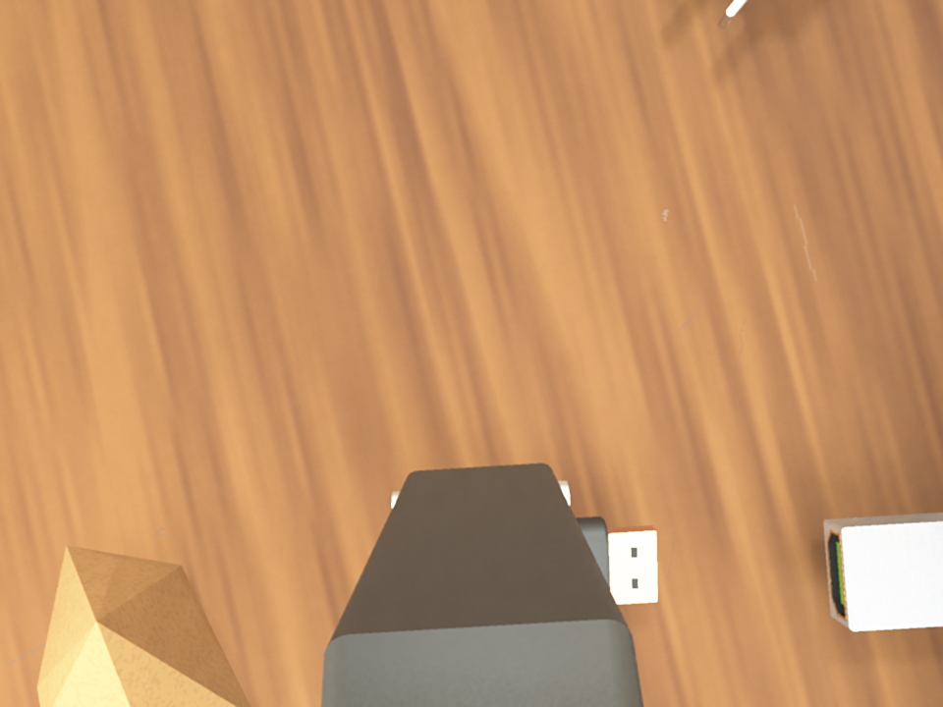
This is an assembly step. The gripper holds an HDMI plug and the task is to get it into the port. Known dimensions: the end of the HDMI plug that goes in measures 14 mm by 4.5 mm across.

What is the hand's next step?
Roll the HDMI plug 14° anticlockwise, as seen from its tail end. Move the HDMI plug 4.2 mm toward the bottom of the picture and 0.6 mm nearer to the camera. Then slide it straight in.
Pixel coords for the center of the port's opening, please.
(836, 573)
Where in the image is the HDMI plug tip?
(655, 561)
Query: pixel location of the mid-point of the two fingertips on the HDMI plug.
(487, 559)
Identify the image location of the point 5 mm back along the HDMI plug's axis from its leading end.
(628, 562)
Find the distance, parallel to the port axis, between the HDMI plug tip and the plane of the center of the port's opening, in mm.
32.6 mm
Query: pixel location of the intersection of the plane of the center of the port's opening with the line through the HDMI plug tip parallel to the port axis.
(831, 550)
